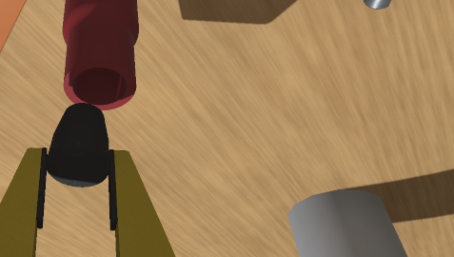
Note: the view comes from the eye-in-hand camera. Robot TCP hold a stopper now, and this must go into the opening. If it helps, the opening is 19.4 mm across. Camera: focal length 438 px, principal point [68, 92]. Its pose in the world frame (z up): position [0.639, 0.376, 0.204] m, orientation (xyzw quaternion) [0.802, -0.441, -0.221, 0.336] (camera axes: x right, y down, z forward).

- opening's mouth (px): [99, 87]
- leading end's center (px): [84, 117]
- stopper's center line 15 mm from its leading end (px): [79, 150]
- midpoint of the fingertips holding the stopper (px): [77, 153]
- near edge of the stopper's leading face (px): [84, 102]
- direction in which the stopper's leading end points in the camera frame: [0.13, -0.68, 0.72]
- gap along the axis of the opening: 9.3 mm
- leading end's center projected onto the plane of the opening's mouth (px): [84, 97]
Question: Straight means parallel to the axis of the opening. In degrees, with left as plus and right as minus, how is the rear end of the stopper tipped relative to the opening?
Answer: +4°
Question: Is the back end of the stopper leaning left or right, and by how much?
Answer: Left, 4°
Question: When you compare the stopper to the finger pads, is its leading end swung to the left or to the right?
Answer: right
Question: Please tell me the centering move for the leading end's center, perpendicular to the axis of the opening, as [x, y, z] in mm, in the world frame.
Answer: [7.6, -1.3, 0.0]
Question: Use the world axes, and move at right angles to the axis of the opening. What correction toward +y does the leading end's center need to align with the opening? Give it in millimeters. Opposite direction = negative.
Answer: -1.3
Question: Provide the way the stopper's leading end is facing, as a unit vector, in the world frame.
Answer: [-0.03, -0.09, -1.00]
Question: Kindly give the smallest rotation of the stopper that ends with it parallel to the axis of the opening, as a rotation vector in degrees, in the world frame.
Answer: [5, -1, 0]
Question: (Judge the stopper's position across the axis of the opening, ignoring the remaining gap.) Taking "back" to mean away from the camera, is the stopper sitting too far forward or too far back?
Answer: too far back
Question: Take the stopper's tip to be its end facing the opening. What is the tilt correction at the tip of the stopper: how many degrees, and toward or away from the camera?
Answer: 4° toward the camera
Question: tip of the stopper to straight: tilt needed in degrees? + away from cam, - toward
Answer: -4°
